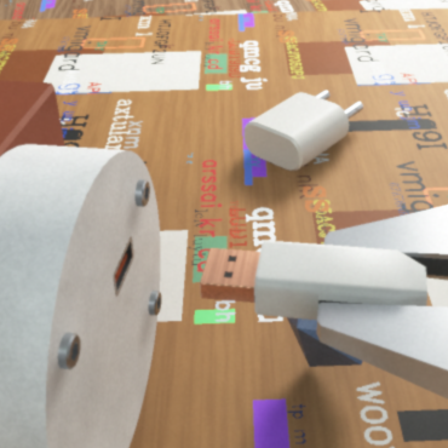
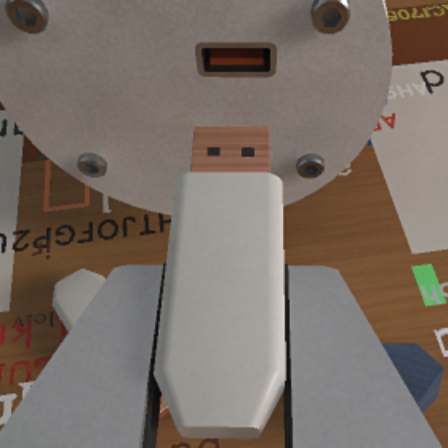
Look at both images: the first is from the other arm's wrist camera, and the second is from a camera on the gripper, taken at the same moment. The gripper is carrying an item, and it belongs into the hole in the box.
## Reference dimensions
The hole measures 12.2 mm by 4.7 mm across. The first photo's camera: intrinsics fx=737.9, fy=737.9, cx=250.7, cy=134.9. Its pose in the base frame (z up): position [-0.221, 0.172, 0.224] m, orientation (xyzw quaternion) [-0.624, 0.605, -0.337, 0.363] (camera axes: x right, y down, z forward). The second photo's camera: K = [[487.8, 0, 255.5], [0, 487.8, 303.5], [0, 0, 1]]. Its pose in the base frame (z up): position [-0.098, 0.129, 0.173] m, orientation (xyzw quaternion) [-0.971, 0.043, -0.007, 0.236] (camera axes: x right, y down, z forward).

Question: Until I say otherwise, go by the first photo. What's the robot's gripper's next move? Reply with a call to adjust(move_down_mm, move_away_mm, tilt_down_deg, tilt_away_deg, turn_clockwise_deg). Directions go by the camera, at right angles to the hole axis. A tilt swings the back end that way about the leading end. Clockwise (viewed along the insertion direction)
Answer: adjust(0.0, 0.0, 0, 0, 0)
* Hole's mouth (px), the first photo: (123, 265)
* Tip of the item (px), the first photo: (205, 272)
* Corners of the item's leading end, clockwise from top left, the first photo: (210, 247), (210, 262), (200, 298), (199, 283)
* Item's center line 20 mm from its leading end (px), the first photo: (295, 279)
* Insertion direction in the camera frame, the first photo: [-0.99, -0.06, 0.13]
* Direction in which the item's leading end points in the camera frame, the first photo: [-0.99, -0.05, 0.13]
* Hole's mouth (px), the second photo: (236, 60)
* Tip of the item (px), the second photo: (232, 136)
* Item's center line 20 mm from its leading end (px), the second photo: (228, 237)
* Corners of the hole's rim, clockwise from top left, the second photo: (201, 48), (270, 48), (270, 71), (203, 71)
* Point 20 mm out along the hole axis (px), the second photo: (232, 142)
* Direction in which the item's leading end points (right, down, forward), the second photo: [0.01, -0.89, 0.46]
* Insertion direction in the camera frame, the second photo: [0.01, -0.89, 0.46]
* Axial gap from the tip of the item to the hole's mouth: 18.7 mm
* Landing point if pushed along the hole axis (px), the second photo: (236, 60)
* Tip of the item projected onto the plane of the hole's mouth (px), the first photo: (123, 265)
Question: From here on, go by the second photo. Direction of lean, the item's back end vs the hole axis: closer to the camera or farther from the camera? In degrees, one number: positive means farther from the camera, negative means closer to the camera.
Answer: 0
